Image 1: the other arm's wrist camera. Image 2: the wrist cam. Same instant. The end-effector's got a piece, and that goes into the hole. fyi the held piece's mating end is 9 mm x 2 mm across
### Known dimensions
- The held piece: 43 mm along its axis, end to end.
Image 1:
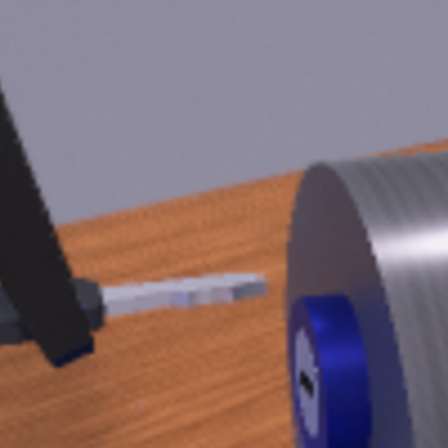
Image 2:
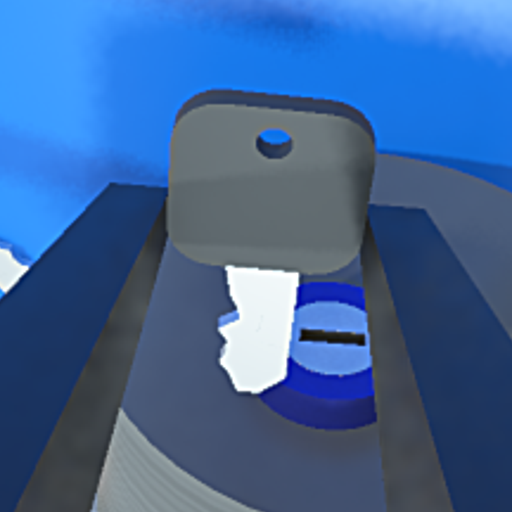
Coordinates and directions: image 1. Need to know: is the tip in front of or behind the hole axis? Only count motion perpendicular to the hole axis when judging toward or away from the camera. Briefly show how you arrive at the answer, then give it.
Image 1: tip at (265, 284), hole at (307, 384)
Image 2: tip at (248, 385), hole at (332, 337)
Let g be the gap along the axis, d the offset away from image 1's camera, and s the offset downward in image 1
s ≈ -13.8 mm
In image 1 it looks 3.8 mm out along the axis: 0.98 g + 0.18 d + 0.01 s = 3.8
In image 2 it looks -9.9 mm across the axis (right is positive): 0.95 d - 0.33 s = -9.9
Solving: g = 6.8 mm, d = -15.2 mm
So: In front
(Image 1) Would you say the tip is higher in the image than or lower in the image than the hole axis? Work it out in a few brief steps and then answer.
Tip at (265, 284), hole at (307, 384)
Gap along the axis ≈ 6.7 mm
Pushed straight in, it lands at (316, 278)
Its miss has a component of 103.2 px toward the top of the picture
Scale that way ≈ 7.5 px/mm
Offset = 103.2 / 7.5 = 13.8 mm
So: Higher
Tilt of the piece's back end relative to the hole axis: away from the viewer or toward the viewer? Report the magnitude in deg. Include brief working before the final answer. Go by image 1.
If it were straight, the piece would be seen about 81° from end-on
It's seen about 82° from end-on
Its back end leans 82 - 81 = 1° away from the viewer, so its tip points toward the viewer
So: 1° away
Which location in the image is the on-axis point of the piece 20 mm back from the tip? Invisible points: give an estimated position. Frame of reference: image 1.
(109, 301)
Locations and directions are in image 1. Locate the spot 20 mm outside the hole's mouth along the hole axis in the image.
(163, 401)
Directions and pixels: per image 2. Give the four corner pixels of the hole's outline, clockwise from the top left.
(299, 328), (365, 333), (365, 346), (299, 341)
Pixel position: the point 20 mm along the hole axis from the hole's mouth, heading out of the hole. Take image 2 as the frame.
(347, 229)
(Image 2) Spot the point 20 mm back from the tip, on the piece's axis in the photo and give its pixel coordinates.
(260, 267)
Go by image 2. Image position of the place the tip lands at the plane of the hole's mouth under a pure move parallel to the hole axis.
(245, 420)
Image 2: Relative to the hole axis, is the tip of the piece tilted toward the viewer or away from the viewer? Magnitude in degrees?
0°
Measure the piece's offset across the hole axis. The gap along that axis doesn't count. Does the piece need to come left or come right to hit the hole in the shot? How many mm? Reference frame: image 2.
Right, 10.7 mm
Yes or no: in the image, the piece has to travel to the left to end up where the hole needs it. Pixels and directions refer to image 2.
No
